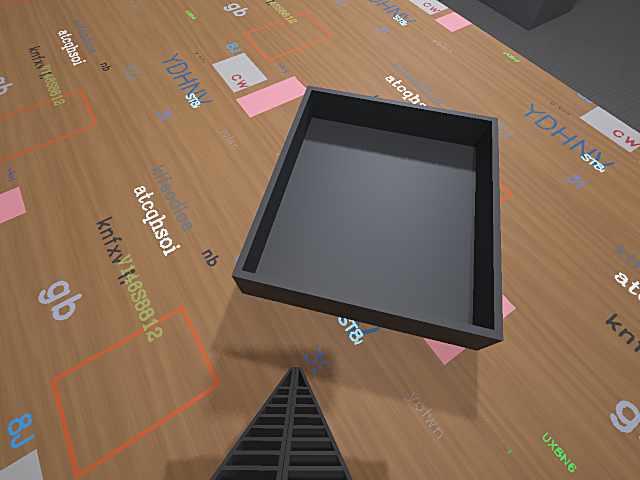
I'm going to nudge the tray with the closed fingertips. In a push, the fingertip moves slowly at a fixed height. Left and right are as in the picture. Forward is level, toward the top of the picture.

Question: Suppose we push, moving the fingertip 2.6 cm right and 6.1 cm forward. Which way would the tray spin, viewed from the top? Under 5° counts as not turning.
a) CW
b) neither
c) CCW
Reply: b

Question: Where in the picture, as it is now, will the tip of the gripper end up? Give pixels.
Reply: (344, 263)

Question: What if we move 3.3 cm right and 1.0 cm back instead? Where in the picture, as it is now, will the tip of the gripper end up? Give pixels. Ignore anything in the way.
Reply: (363, 397)

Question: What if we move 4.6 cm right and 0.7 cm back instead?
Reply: (389, 391)

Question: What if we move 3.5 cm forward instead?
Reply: (298, 307)

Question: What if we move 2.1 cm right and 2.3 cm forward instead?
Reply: (337, 330)
